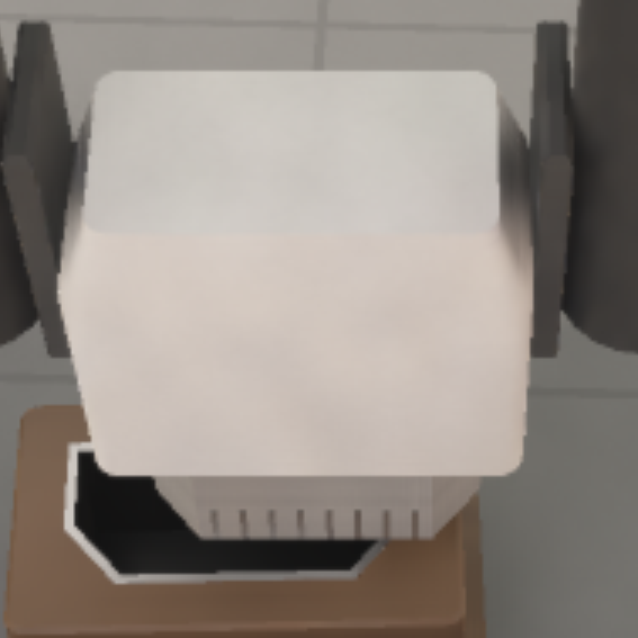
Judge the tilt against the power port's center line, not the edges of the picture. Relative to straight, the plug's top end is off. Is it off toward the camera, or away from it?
toward

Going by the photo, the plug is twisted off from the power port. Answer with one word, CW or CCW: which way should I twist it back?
CCW

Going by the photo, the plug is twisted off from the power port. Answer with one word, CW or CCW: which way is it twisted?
CW

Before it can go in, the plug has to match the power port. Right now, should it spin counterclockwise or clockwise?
counterclockwise

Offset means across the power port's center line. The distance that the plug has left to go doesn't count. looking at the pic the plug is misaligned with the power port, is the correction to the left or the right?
to the left

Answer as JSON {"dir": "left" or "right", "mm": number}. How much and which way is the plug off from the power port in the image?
{"dir": "right", "mm": 6.2}
